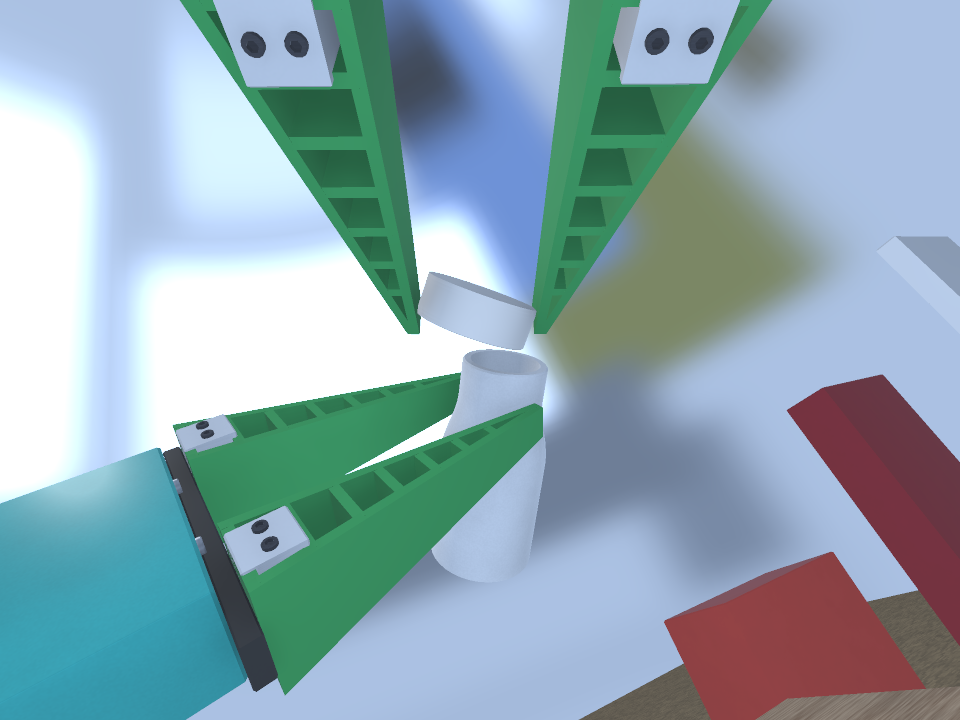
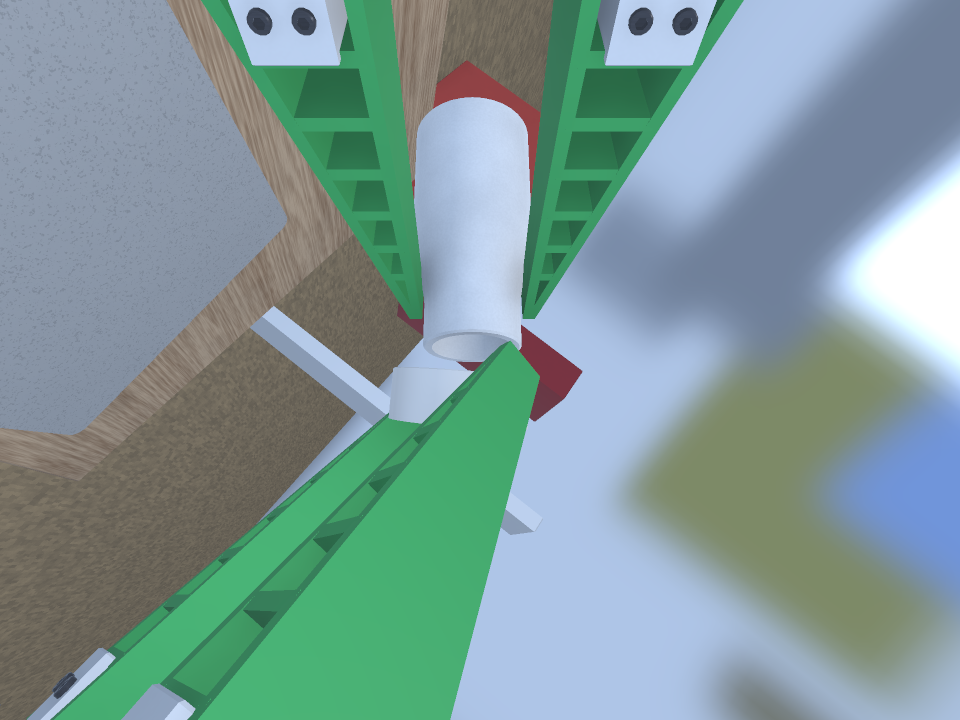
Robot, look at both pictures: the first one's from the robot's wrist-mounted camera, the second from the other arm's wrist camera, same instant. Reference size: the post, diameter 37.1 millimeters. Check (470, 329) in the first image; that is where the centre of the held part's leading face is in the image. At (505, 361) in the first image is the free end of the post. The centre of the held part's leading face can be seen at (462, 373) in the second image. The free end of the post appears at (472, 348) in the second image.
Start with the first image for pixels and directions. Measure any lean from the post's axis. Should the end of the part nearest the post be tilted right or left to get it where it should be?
right
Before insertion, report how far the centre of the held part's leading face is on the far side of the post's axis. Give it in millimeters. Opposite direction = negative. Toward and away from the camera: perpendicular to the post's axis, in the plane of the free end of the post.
-19
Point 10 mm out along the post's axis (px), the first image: (508, 338)
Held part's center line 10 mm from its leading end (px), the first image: (478, 304)
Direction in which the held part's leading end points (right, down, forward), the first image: [-0.33, 0.92, 0.19]
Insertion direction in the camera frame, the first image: [-0.11, 0.95, 0.28]
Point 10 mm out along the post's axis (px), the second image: (472, 373)
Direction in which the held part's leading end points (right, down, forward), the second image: [0.08, -0.99, 0.08]
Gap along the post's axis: 17 mm
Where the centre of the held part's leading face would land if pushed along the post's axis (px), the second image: (462, 324)
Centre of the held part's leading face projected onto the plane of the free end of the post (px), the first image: (465, 369)
